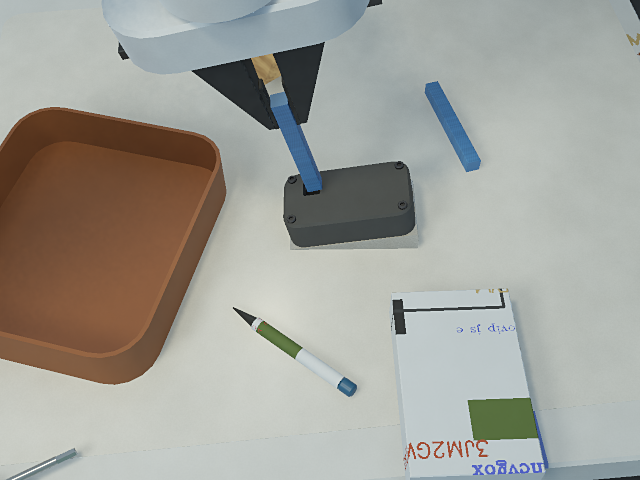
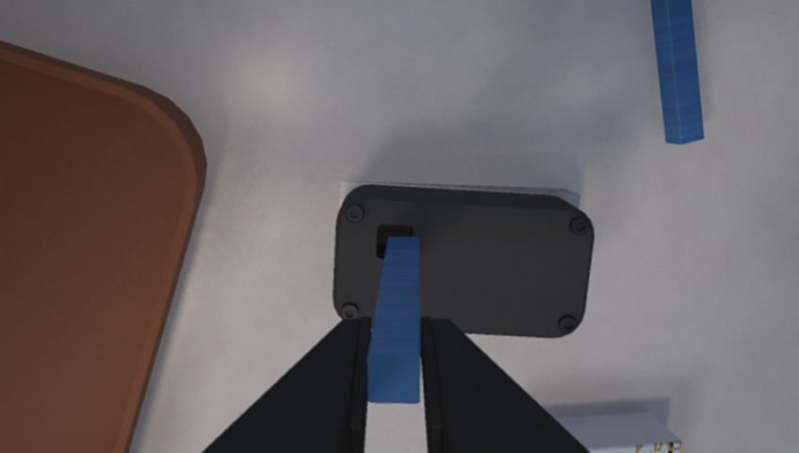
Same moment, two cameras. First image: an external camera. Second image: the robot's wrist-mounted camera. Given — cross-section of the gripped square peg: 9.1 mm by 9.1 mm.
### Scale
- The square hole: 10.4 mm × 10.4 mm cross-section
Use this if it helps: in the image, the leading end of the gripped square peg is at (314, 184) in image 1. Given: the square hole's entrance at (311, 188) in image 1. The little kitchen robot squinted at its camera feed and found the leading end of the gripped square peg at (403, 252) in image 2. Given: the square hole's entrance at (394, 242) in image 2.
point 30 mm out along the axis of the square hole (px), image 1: (300, 155)
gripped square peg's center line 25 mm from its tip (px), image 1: (303, 159)
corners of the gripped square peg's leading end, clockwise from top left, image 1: (306, 180), (321, 176), (322, 189), (307, 192)
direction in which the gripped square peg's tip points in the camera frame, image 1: [0.24, 0.52, 0.82]
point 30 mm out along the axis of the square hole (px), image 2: (395, 269)
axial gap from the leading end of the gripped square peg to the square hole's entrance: 5 mm
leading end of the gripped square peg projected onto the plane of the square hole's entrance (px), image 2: (403, 248)
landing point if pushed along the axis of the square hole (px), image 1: (316, 189)

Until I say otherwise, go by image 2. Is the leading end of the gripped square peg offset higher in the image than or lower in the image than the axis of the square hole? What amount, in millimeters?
2 mm lower

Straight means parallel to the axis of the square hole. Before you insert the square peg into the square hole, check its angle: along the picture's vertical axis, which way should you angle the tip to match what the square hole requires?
Down

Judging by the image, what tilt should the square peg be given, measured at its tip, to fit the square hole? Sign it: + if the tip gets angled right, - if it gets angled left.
-3°

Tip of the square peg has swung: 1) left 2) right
2

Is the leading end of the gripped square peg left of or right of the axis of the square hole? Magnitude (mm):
3 mm right

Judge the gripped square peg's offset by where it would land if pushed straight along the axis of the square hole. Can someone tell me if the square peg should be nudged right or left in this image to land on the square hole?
It should be nudged left.

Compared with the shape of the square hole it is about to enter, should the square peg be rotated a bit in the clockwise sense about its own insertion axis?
Yes

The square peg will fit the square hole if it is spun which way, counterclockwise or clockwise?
clockwise

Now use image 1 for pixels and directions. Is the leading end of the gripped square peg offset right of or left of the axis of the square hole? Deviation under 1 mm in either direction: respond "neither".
right
